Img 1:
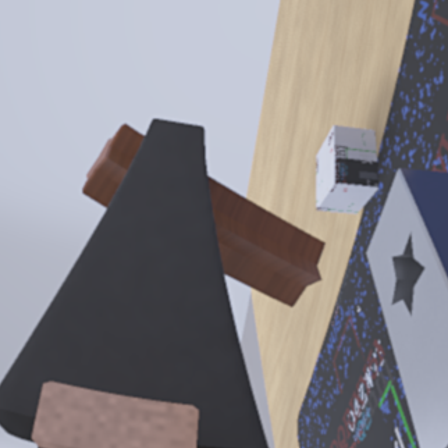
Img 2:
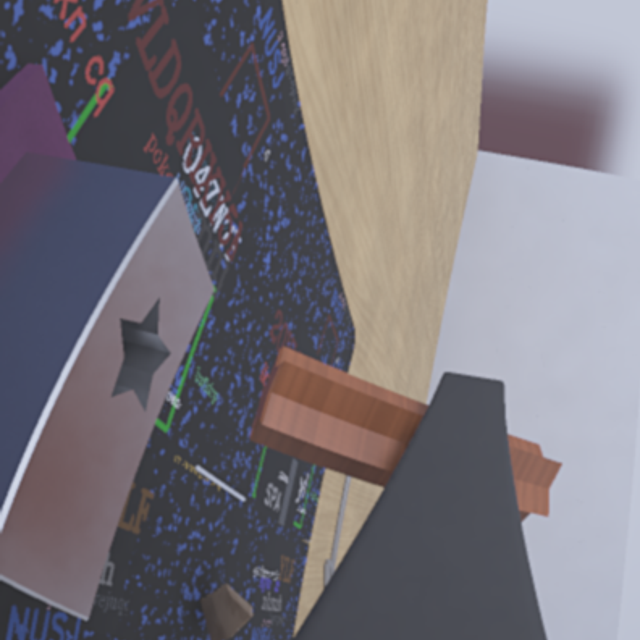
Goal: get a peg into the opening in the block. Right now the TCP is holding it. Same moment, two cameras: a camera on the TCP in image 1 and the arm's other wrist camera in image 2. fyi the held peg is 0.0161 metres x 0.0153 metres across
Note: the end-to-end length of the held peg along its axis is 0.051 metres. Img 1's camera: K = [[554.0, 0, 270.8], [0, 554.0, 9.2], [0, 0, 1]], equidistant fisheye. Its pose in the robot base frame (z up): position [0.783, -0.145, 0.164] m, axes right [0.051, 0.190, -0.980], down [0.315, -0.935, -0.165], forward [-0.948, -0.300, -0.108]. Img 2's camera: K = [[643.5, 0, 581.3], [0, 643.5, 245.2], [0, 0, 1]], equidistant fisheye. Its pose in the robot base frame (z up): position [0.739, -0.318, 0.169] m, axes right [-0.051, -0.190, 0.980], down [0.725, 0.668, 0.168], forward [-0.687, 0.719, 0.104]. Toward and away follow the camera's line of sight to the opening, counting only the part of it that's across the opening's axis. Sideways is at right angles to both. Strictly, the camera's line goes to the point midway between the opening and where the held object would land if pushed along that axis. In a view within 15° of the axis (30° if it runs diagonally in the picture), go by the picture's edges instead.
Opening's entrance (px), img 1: (405, 275)
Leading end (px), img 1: (305, 273)
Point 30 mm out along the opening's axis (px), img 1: (277, 268)
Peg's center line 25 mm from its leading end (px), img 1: (209, 222)
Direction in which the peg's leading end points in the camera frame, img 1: [0.80, 0.57, 0.20]
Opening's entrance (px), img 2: (142, 355)
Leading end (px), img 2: (265, 391)
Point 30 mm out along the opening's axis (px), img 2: (304, 396)
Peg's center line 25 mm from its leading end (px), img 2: (408, 446)
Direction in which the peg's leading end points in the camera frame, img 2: [-0.80, -0.42, -0.44]
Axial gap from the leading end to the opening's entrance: 23.8 mm
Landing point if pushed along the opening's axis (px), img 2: (139, 359)
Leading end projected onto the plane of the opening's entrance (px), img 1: (406, 279)
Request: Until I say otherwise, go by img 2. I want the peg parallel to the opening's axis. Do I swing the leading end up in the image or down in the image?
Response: Down
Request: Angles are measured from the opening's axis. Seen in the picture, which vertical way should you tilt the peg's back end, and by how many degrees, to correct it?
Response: Up, 9°
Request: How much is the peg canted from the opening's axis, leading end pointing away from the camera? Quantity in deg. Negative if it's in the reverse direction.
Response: -25
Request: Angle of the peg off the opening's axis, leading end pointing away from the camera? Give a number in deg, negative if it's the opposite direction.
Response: -25
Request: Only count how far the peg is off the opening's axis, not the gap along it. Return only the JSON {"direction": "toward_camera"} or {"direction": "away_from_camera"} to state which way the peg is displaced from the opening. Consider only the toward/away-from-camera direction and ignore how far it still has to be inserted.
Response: {"direction": "toward_camera"}
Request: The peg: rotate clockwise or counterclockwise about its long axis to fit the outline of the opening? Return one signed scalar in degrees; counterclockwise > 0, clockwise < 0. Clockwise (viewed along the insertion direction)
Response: 14
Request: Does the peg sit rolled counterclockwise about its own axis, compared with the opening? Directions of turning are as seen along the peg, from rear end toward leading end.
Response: No
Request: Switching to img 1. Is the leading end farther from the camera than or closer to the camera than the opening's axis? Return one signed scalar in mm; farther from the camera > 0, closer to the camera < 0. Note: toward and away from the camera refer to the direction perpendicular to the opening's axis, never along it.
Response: -0.4
